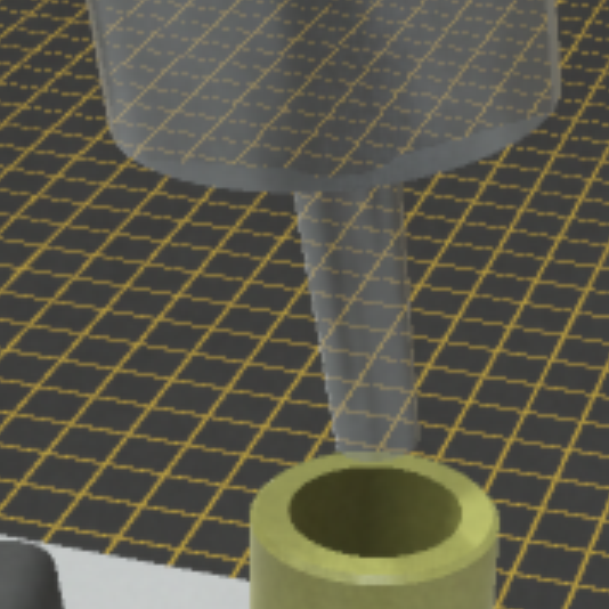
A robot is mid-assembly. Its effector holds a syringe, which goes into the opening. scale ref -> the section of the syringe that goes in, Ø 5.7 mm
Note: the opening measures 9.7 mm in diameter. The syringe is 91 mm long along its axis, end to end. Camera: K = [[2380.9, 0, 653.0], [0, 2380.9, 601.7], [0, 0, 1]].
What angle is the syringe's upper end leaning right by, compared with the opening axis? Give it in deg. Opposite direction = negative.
-7

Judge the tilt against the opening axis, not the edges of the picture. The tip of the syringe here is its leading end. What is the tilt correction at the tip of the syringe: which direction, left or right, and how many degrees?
Left, 7°

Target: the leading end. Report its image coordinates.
(377, 440)

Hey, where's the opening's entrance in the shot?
(375, 510)

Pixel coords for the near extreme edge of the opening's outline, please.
(374, 557)

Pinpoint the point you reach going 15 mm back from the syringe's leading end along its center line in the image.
(347, 189)

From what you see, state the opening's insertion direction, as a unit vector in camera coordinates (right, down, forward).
[-0.09, 0.83, 0.55]

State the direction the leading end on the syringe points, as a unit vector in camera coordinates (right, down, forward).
[0.04, 0.83, 0.56]

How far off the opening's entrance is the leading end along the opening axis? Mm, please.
4.1 mm

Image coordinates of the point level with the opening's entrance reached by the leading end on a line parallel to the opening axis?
(376, 504)

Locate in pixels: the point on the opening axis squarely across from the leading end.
(377, 446)
